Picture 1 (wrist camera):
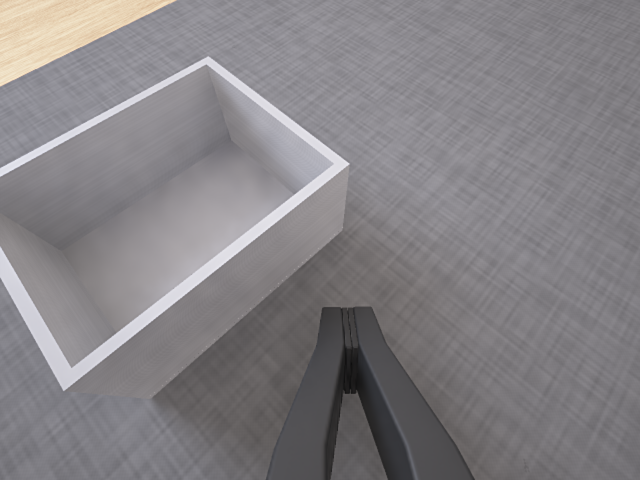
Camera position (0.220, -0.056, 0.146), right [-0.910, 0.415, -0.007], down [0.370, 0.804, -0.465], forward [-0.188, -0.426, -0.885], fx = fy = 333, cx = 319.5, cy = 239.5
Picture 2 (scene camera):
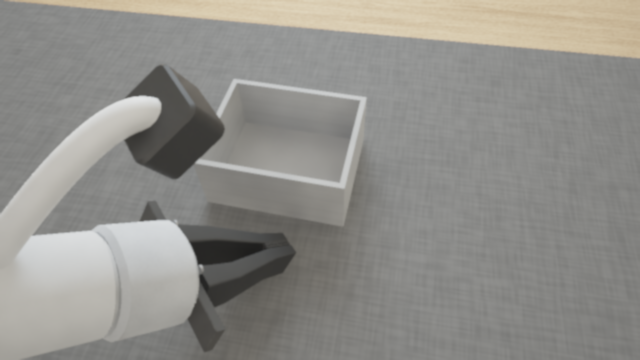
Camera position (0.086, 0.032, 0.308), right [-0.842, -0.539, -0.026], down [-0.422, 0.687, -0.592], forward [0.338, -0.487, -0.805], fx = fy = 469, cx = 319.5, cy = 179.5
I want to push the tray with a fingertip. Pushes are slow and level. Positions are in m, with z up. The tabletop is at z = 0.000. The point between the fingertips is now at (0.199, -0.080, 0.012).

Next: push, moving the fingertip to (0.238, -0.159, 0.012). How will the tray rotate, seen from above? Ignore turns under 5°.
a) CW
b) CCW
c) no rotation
b

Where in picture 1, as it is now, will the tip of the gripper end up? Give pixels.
(198, 211)

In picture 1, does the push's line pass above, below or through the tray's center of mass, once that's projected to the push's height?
Above it
